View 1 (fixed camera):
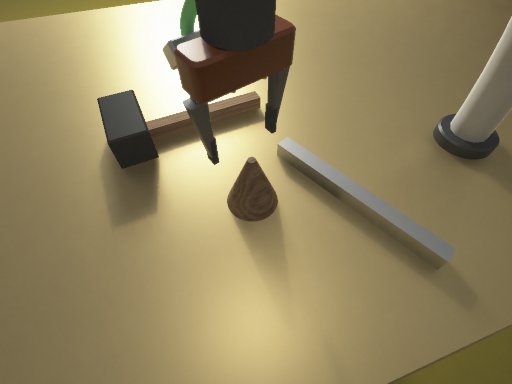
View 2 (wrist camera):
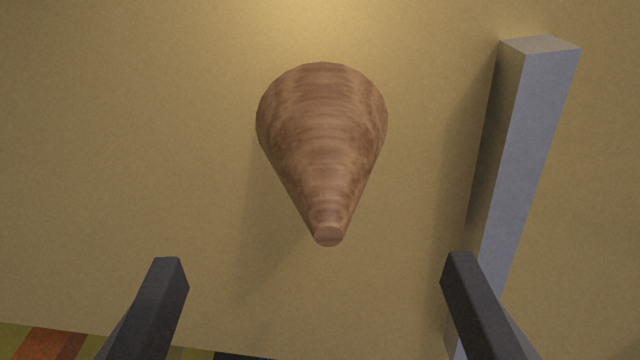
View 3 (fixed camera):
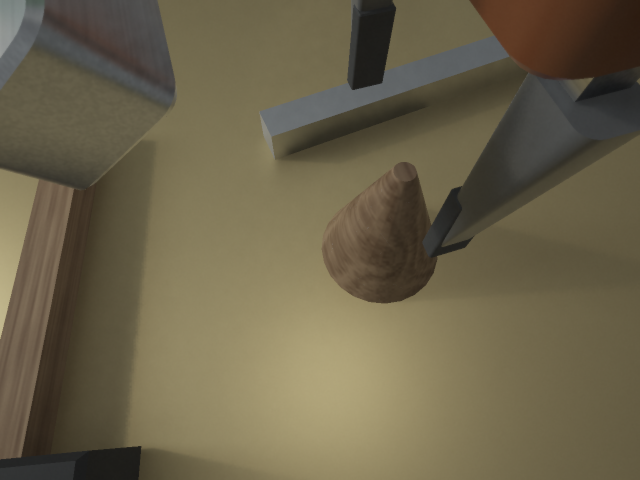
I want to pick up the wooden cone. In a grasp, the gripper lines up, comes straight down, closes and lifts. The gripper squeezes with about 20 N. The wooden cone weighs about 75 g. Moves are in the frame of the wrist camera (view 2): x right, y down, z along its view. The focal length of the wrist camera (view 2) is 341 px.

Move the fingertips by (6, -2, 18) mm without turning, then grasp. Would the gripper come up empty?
Yes
